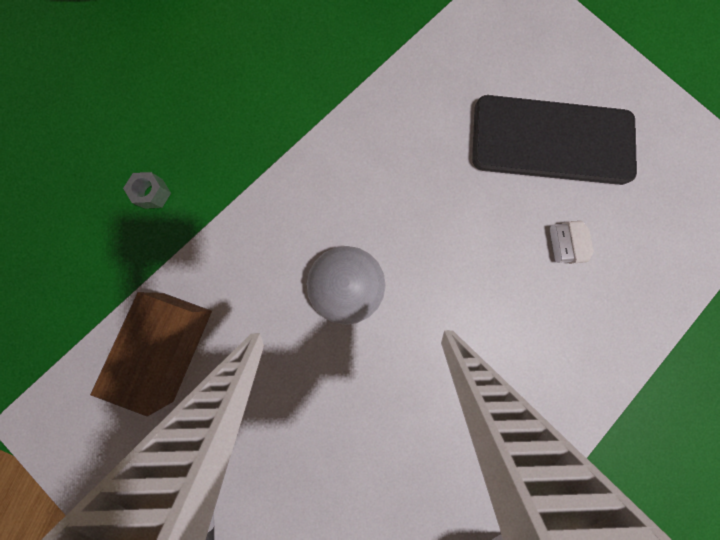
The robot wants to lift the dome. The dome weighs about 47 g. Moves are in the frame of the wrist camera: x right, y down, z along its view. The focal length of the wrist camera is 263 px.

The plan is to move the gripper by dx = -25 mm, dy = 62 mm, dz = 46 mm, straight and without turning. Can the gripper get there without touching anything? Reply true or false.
true

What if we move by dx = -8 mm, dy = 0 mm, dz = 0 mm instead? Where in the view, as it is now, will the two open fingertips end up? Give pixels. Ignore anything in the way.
(246, 339) and (427, 336)

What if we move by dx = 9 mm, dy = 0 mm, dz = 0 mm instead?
(280, 339) and (460, 336)

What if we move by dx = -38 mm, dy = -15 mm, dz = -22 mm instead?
(152, 319) and (370, 316)

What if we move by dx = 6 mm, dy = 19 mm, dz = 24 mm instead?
(287, 360) and (440, 357)

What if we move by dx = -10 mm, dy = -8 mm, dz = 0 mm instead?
(241, 323) and (422, 321)

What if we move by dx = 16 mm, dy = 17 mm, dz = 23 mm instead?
(303, 358) and (457, 355)

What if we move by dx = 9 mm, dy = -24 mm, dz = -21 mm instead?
(265, 296) and (478, 294)
